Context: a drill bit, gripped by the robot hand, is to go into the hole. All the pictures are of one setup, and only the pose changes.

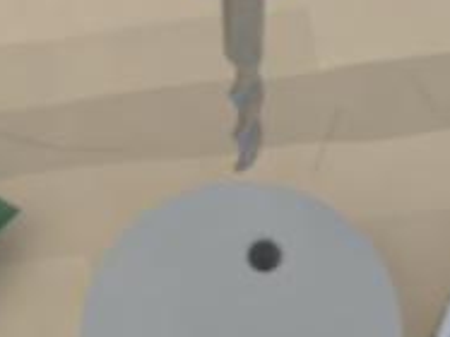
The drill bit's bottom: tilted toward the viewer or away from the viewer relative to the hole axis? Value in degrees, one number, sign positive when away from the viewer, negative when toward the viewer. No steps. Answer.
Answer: 4

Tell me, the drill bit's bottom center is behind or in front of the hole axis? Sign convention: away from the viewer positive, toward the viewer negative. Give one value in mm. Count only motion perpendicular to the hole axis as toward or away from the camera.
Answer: 6

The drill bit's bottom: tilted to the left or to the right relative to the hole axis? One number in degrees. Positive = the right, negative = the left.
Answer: -1
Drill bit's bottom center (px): (245,160)
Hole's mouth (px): (264,254)
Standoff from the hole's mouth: 28 mm

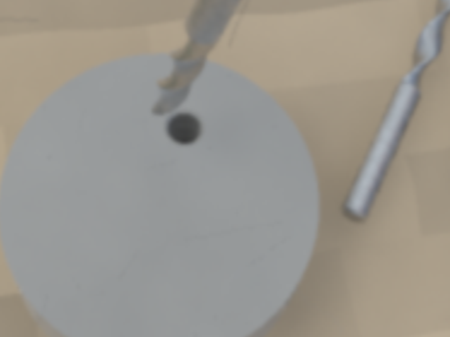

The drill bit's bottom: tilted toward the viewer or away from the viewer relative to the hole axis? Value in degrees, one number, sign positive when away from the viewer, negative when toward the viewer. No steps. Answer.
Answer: 6

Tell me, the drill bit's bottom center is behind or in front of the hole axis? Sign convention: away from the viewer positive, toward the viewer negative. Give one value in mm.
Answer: -2

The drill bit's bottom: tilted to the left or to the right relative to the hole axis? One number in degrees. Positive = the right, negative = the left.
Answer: -8
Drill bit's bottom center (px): (164,103)
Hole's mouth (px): (184,127)
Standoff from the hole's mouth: 17 mm

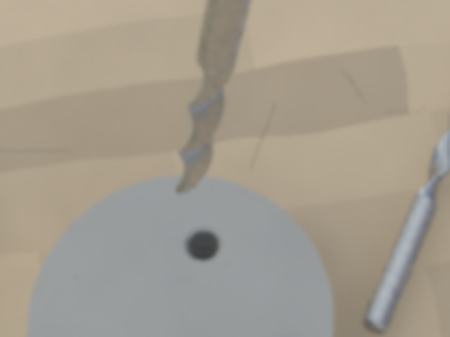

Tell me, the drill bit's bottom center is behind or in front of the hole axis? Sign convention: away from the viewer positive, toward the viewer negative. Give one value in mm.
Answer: -5

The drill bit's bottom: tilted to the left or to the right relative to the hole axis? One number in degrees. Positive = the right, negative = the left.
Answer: -9
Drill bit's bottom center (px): (188,182)
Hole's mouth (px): (203,244)
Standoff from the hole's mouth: 38 mm

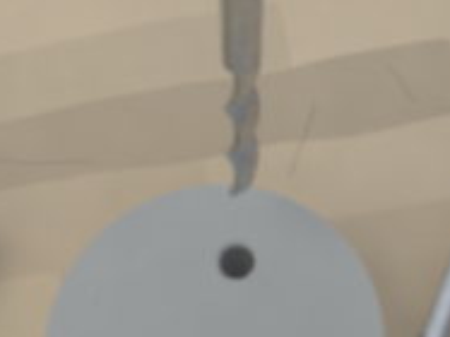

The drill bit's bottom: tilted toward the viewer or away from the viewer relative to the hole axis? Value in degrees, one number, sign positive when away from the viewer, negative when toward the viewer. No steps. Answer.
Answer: 1

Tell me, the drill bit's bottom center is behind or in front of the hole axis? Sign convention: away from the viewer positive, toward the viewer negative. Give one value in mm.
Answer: 6

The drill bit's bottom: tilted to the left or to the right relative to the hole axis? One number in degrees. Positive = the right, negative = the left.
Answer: -4
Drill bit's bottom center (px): (241,184)
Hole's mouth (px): (236,260)
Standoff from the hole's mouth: 18 mm

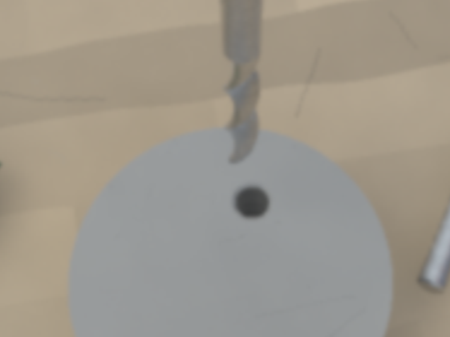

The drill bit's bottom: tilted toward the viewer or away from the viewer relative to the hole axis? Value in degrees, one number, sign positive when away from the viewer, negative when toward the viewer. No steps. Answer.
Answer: 2

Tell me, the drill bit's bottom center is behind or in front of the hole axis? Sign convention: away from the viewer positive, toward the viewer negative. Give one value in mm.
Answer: 1

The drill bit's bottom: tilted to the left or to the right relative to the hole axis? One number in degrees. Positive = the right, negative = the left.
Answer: -1
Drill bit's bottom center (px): (241,152)
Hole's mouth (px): (252,200)
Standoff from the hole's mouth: 20 mm

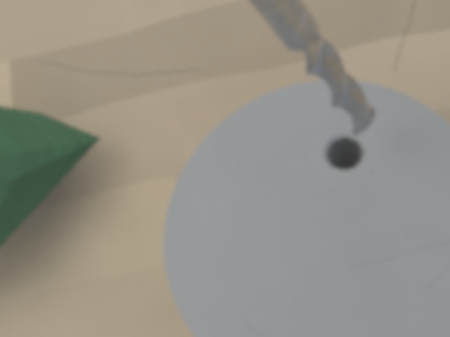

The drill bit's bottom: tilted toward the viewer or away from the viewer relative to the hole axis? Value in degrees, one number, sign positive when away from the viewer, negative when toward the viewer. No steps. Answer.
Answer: 5

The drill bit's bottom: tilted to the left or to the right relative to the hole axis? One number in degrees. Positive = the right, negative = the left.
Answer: 9
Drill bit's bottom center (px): (364,121)
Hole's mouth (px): (344,152)
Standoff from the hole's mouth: 12 mm

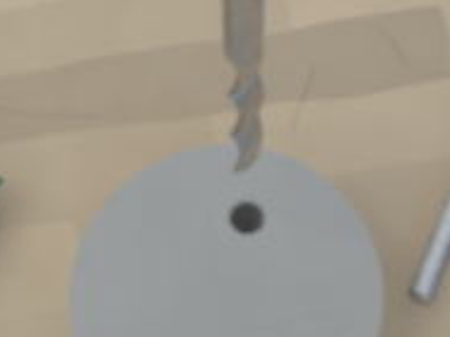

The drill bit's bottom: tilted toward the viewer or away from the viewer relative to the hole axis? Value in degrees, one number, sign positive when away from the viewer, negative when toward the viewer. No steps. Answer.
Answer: 0

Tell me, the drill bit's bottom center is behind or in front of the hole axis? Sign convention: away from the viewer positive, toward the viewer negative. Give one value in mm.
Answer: 0

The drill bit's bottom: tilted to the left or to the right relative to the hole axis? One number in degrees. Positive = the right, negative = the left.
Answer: 0
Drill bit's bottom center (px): (245,160)
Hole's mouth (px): (247,216)
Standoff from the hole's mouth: 28 mm

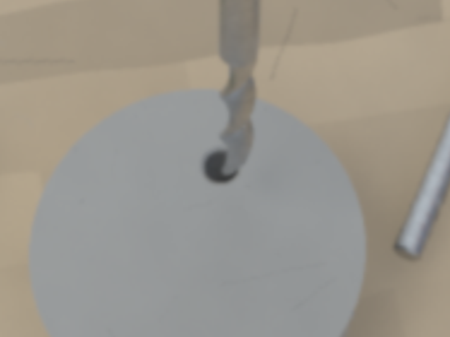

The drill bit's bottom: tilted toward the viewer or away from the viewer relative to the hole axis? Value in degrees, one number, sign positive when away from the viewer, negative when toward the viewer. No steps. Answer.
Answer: -2

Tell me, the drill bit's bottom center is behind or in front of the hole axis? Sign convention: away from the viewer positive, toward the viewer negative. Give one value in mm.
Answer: -4

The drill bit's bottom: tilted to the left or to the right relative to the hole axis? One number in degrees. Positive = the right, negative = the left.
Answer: -2
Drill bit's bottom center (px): (235,162)
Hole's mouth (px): (221,165)
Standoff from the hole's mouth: 10 mm
